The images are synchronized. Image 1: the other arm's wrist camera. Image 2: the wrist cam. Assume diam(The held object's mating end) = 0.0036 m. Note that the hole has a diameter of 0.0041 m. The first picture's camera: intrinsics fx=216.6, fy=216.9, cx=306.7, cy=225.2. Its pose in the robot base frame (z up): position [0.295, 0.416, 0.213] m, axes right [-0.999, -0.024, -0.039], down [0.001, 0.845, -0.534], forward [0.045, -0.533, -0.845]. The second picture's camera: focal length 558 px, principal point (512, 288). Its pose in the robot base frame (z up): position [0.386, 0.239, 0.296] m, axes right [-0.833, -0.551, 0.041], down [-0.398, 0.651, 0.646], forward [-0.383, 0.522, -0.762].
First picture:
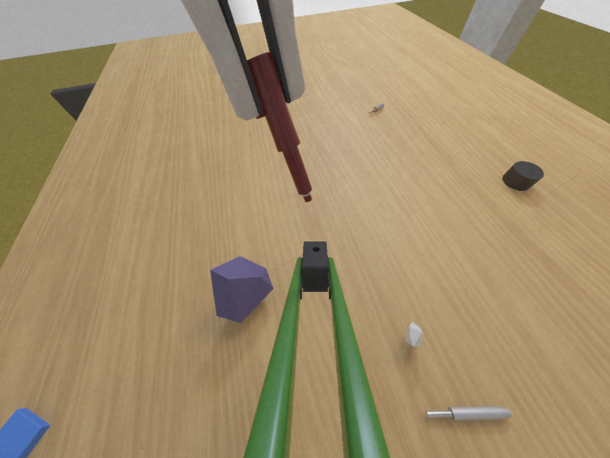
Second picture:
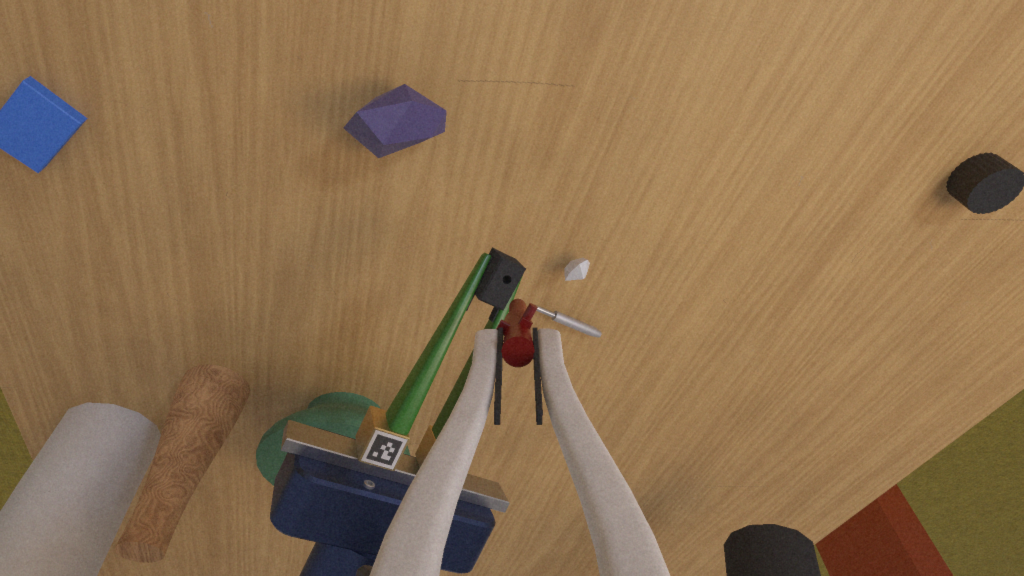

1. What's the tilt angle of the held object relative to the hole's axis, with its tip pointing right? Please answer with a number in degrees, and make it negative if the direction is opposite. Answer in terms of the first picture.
+17

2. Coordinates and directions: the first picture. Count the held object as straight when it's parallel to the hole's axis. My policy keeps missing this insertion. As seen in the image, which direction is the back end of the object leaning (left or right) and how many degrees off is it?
Left, 17 degrees

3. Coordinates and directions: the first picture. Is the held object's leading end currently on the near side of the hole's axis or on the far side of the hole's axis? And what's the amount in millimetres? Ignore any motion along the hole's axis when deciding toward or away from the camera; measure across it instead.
Near side, 2 mm

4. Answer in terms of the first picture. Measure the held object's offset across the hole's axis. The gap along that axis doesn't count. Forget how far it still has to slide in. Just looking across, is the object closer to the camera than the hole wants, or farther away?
closer

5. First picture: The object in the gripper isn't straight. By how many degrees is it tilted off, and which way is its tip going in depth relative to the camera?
3°, tip away from the camera

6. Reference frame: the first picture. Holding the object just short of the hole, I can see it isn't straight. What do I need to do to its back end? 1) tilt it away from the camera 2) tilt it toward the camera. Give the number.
1

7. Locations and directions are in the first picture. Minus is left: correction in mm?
3 mm

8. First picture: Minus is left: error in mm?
-3 mm
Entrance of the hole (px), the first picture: (316, 249)
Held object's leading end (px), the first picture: (308, 200)
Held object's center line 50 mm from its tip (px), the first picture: (261, 70)
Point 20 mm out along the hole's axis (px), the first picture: (316, 217)
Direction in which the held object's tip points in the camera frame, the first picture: [0.31, 0.77, 0.56]
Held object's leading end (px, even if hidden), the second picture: (517, 303)
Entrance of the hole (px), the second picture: (507, 279)
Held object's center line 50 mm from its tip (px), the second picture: (518, 347)
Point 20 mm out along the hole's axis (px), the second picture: (519, 294)
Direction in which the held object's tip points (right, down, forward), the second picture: [0.01, -0.24, 0.97]
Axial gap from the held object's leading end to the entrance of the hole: 30 mm
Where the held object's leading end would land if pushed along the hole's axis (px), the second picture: (498, 280)
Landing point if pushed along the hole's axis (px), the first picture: (309, 251)
